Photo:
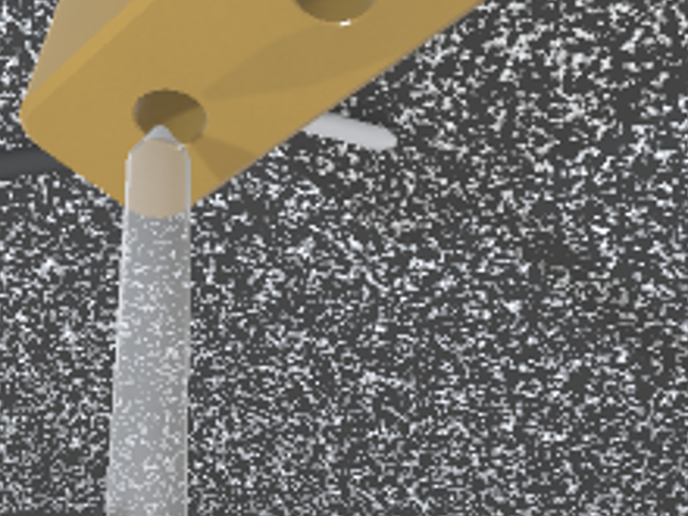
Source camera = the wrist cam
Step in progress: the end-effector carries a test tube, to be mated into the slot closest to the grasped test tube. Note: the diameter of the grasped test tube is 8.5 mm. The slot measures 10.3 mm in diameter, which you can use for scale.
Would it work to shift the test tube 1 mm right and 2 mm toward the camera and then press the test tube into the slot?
No. That move goes the wrong way. Tilt the test tube's rear end 8° left and 14° away from the camera, pivoting on its tip. Shift the test tube 1 mm right and 2 mm away from the camera. Then guide it straight in.
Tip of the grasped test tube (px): (159, 132)
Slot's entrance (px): (170, 119)
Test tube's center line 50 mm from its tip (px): (151, 380)
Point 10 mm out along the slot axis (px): (155, 171)
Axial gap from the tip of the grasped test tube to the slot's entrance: 4 mm
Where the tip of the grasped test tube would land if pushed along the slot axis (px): (166, 109)
